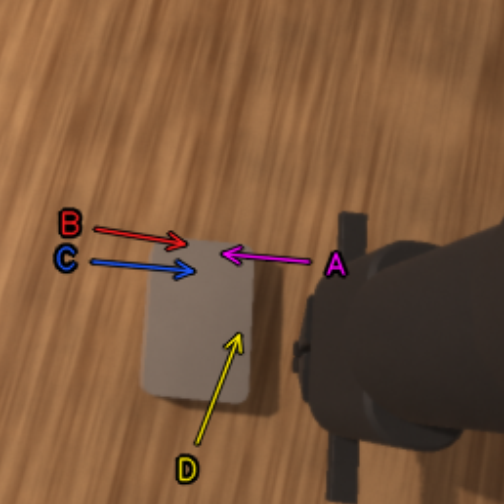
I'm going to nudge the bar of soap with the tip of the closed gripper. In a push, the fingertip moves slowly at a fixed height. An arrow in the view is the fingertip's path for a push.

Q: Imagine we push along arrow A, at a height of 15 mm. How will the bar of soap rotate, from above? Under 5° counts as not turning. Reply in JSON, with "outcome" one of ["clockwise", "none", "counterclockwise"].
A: {"outcome": "counterclockwise"}

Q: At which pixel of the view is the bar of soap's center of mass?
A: [195, 320]

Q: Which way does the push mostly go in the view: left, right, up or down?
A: left

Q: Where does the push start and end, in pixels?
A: From [309, 261] to [224, 254]
